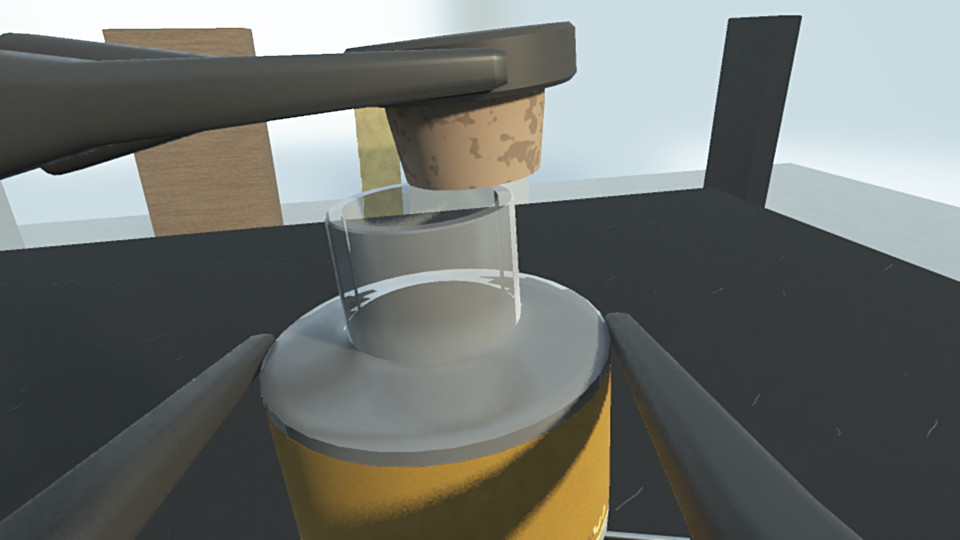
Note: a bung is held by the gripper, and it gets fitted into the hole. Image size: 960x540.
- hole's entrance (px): (419, 201)
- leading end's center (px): (473, 170)
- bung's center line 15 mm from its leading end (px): (464, 94)
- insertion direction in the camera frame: [0.08, 0.92, 0.38]
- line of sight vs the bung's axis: 76°
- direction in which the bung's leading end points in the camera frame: [0.11, 0.91, 0.41]
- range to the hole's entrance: 11.1 cm
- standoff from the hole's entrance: 4.5 mm
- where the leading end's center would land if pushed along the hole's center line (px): (475, 192)
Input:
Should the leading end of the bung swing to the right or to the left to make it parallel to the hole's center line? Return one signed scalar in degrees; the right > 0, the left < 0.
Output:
-2
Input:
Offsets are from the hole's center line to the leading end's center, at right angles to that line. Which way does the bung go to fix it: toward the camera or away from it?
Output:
Toward the camera, 3.1 mm.
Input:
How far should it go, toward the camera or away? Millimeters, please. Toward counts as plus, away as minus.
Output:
+3.1 mm
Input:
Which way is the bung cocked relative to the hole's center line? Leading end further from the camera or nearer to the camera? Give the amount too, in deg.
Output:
further, 1°
